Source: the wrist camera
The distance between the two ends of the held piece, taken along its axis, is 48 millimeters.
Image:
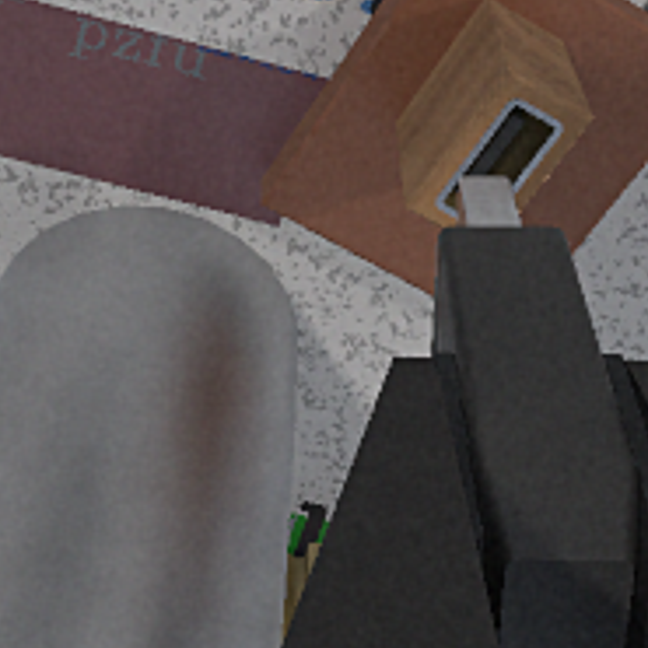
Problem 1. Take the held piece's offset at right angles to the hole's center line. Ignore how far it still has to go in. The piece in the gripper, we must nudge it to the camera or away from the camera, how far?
To the camera, 1.7 mm.
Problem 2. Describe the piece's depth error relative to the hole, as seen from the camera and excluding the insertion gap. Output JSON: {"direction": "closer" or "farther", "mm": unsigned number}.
{"direction": "farther", "mm": 1.7}
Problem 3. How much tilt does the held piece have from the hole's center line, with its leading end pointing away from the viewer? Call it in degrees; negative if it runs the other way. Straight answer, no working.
0
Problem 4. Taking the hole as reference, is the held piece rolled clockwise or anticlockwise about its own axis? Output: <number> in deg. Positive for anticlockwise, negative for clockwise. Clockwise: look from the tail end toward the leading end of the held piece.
31
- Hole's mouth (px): (498, 165)
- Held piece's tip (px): (480, 235)
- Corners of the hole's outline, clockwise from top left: (515, 103), (557, 128), (482, 225), (441, 202)
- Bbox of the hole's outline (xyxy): [441, 103, 557, 225]
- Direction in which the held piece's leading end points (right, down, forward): [0.01, -0.45, 0.89]
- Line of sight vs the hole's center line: 28 degrees
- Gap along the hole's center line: 8.9 mm
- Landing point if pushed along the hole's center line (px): (470, 188)
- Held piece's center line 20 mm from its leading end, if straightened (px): (506, 365)
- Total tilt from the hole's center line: 0 degrees
